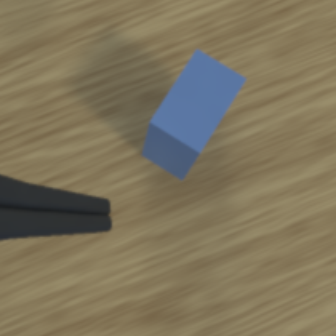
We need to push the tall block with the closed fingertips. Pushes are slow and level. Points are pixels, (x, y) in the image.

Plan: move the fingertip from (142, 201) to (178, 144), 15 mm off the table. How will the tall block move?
It slides along with almost no turn.
